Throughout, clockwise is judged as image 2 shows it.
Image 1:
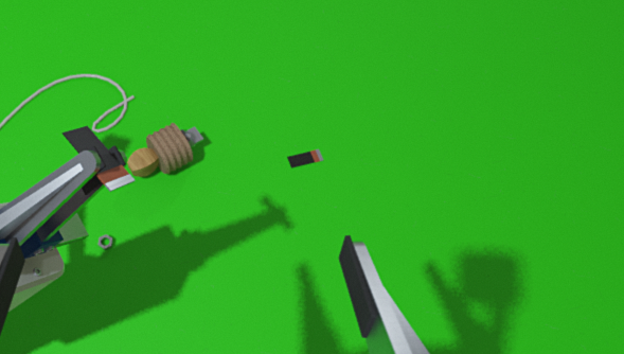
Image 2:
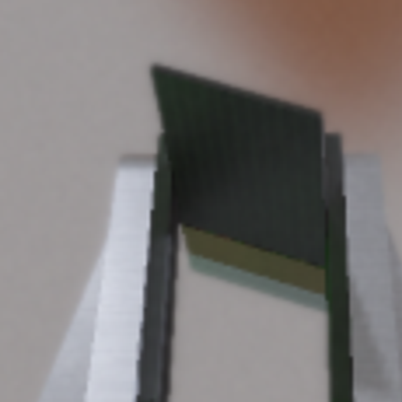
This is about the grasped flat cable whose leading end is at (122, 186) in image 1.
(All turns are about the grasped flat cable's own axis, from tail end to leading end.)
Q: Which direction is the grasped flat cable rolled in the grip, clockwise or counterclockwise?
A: Clockwise

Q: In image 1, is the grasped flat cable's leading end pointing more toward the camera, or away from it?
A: Toward

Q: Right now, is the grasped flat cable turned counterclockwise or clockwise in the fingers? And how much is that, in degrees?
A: 20° clockwise
